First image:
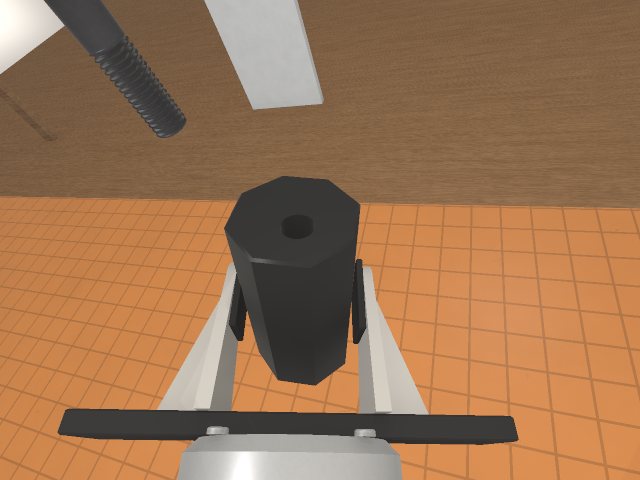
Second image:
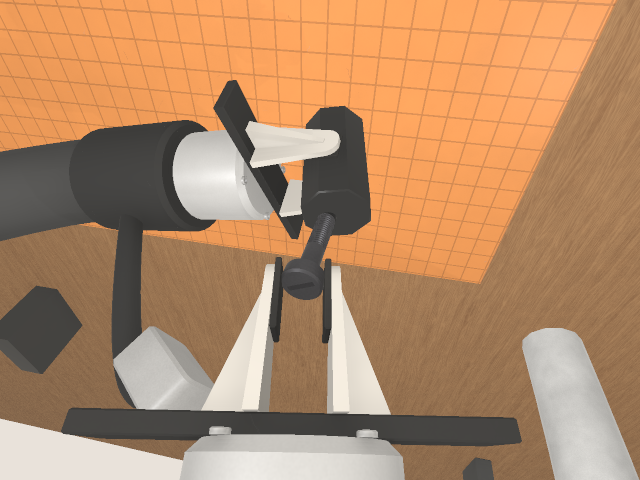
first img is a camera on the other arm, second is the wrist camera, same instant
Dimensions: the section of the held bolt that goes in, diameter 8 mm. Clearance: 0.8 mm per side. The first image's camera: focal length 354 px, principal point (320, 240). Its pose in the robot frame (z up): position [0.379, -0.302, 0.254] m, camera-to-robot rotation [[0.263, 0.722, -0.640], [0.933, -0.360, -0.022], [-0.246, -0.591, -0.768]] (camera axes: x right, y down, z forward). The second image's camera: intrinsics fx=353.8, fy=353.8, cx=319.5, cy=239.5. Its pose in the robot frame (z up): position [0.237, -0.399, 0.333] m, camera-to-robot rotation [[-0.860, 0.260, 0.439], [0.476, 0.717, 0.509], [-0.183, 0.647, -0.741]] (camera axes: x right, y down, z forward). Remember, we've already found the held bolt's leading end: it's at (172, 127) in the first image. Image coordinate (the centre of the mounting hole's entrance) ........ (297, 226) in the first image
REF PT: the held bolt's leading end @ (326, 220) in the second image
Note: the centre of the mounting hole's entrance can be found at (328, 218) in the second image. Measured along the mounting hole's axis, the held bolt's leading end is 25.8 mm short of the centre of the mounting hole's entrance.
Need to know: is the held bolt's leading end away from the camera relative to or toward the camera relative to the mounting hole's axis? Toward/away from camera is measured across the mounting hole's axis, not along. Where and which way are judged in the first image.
away
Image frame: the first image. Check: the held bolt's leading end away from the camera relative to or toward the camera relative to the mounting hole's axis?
away
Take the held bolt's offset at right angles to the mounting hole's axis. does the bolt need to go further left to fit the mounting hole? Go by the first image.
no
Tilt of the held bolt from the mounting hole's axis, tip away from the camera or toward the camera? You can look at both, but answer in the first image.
away
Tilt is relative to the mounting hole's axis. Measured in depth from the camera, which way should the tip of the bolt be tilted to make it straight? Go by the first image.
Toward the camera
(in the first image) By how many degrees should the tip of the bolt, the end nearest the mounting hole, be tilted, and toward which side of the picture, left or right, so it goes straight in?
18.3° to the left
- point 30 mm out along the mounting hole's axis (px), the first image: (289, 122)
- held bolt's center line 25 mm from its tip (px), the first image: (84, 13)
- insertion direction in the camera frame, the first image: [0.01, 0.70, 0.72]
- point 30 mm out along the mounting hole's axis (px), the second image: (327, 265)
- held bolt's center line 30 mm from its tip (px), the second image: (308, 267)
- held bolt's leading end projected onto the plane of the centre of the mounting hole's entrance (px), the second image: (326, 178)
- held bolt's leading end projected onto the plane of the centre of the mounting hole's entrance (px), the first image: (200, 211)
